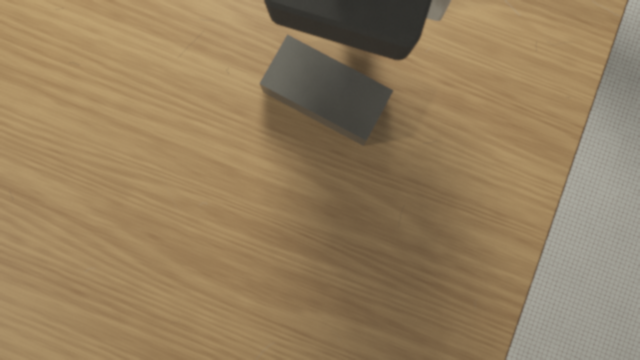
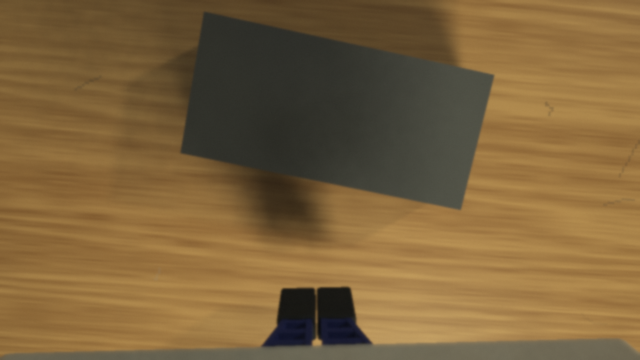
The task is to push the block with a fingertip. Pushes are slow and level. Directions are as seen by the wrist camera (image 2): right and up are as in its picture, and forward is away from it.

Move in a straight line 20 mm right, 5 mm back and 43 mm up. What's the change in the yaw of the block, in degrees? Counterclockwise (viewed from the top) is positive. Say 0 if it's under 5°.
22

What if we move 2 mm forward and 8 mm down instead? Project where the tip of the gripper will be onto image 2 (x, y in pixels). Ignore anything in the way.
(316, 321)
